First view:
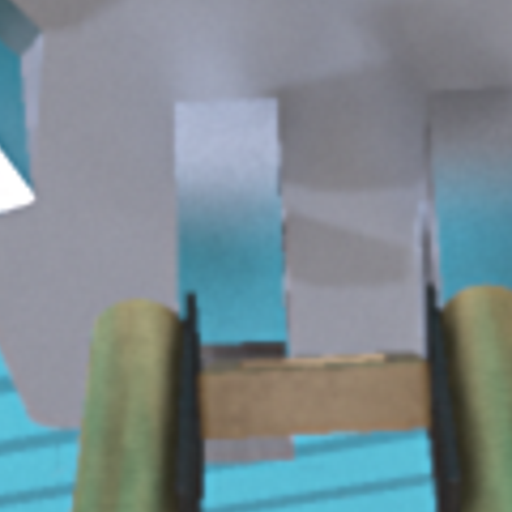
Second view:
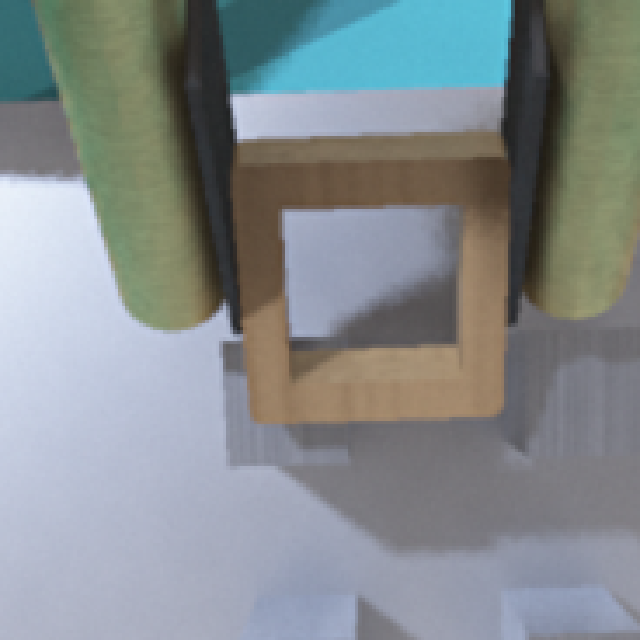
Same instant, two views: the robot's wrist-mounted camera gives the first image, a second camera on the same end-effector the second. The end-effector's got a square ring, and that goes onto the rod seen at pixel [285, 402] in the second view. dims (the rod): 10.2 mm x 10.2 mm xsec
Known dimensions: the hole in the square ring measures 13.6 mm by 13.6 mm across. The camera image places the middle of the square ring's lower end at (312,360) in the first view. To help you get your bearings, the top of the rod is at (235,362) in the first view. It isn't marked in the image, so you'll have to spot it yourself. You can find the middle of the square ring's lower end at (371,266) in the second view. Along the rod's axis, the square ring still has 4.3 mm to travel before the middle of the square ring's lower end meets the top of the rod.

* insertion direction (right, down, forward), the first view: [-0.03, -0.93, 0.36]
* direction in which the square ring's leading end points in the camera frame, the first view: [-0.05, -1.00, -0.05]
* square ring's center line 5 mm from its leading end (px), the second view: (373,292)
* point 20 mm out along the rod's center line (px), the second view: (271,413)
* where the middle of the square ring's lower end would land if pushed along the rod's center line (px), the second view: (371,269)
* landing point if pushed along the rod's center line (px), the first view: (310,318)
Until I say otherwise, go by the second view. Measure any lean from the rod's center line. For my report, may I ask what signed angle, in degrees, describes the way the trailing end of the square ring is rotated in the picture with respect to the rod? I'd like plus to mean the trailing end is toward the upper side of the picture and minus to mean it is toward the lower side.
-24.2°
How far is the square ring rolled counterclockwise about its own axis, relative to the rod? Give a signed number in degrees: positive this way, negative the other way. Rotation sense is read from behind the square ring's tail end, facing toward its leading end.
0.0
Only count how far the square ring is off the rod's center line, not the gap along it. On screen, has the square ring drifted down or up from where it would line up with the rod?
Up
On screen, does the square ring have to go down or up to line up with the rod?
Down
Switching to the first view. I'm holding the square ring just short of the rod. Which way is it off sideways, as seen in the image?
Right.
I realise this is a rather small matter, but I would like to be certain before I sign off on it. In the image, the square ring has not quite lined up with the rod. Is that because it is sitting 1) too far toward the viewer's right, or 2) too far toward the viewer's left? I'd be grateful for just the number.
1
